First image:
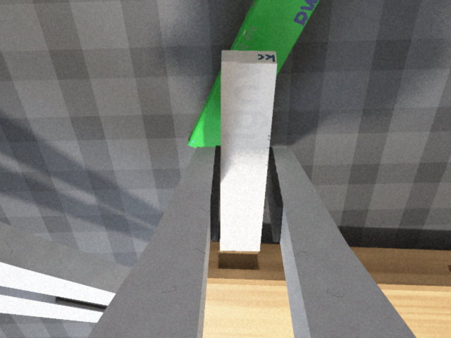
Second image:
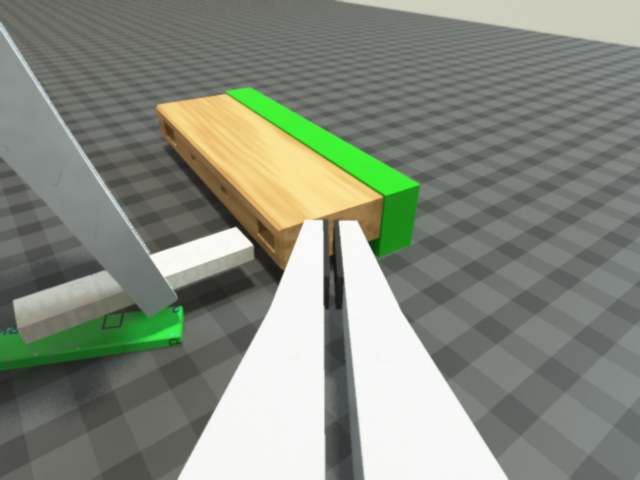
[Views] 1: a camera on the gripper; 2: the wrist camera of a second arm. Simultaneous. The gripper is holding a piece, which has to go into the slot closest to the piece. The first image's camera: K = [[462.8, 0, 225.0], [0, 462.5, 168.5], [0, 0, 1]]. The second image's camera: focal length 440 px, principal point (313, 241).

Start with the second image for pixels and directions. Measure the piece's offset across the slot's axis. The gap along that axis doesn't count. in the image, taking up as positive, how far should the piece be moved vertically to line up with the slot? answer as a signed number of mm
+1 mm
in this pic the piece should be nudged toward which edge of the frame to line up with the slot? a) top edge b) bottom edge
a
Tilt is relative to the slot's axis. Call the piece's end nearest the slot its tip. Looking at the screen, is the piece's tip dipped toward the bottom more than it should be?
No
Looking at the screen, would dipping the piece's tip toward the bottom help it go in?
Yes
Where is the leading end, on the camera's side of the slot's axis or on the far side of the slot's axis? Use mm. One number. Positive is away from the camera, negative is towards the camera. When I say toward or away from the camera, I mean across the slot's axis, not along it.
1
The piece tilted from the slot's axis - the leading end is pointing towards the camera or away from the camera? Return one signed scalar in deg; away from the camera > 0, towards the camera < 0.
2
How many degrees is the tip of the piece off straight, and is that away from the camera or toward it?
2°, away from the camera
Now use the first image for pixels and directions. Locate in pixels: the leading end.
(239, 244)
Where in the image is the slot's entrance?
(238, 260)
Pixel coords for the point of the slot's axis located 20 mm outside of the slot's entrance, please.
(241, 229)
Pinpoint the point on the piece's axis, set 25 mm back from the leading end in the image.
(241, 202)
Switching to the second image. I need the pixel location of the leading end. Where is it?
(245, 242)
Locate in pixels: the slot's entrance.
(264, 234)
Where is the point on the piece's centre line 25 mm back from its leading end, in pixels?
(189, 262)
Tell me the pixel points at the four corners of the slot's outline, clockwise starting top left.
(256, 218), (273, 236), (274, 251), (257, 233)
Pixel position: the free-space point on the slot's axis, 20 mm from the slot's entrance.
(222, 248)
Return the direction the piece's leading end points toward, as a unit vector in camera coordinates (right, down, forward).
[0.83, -0.31, 0.46]
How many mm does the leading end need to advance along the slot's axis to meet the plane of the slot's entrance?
9 mm
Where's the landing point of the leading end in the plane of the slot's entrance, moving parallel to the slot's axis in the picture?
(265, 236)
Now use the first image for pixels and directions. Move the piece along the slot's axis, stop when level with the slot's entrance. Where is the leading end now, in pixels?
(238, 258)
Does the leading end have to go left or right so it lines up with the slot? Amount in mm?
0 mm
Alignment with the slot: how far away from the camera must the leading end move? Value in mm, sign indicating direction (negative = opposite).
-1
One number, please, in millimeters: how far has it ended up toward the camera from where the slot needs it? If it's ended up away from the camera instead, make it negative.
-1 mm
